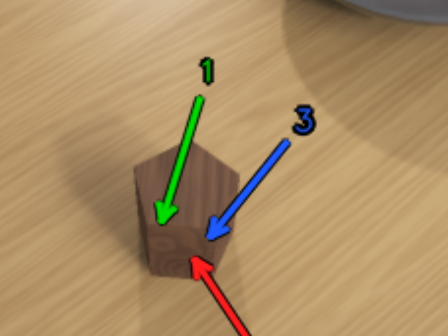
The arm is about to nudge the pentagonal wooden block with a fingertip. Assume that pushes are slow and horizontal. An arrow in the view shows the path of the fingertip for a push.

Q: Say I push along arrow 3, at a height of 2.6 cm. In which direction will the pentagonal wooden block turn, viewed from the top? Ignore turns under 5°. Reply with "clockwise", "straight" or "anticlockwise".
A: clockwise
